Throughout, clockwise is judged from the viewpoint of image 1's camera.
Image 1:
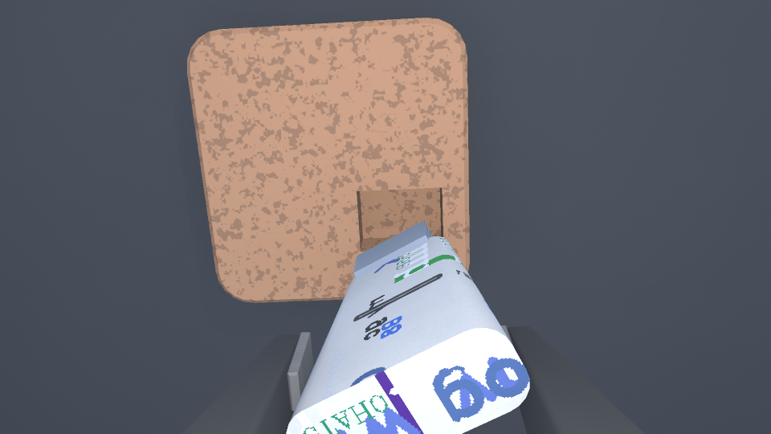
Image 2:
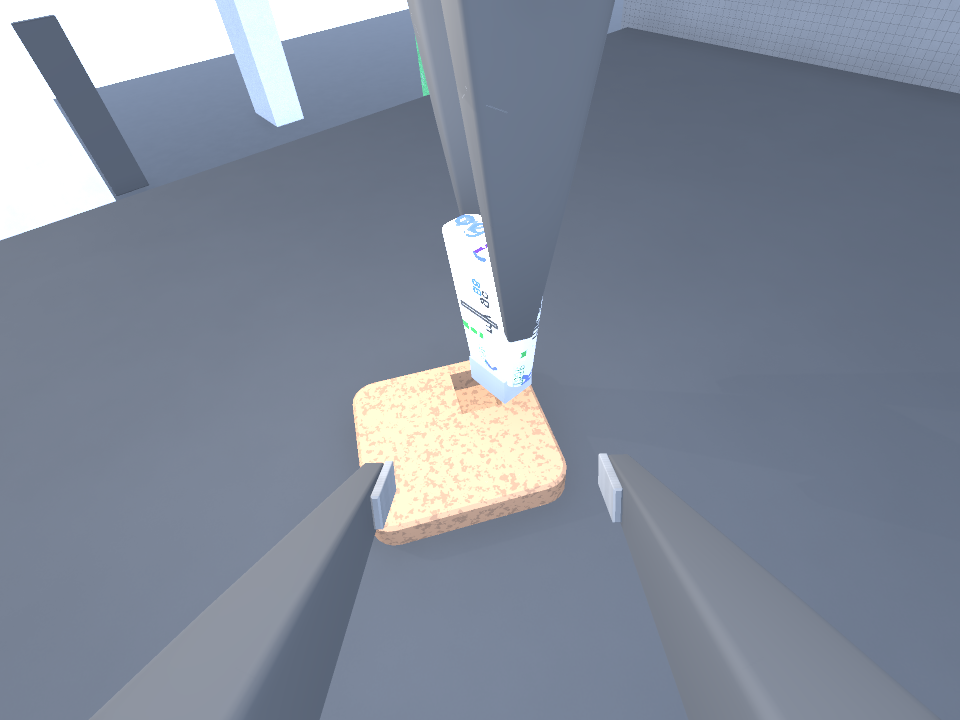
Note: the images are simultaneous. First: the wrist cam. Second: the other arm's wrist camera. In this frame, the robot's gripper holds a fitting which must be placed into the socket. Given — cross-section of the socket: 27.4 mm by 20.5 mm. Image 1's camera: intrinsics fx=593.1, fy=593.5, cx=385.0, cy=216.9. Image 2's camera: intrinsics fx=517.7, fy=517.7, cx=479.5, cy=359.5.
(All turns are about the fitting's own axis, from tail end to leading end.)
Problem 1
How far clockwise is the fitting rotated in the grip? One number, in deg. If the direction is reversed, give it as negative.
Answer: -27
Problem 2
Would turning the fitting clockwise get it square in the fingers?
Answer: Yes
